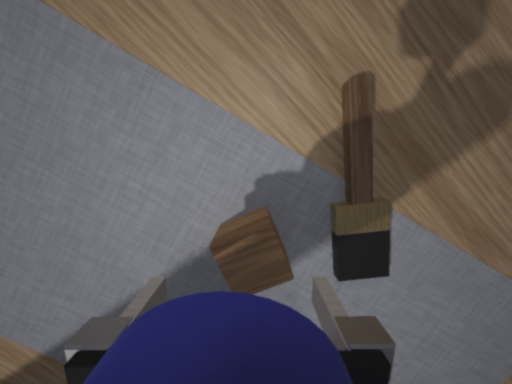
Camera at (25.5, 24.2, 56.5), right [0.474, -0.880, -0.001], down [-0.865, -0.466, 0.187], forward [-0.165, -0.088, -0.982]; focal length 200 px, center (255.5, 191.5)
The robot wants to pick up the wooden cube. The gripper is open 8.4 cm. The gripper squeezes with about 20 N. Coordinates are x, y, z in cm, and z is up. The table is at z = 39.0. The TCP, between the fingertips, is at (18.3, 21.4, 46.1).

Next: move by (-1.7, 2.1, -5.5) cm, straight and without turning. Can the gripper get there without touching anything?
No
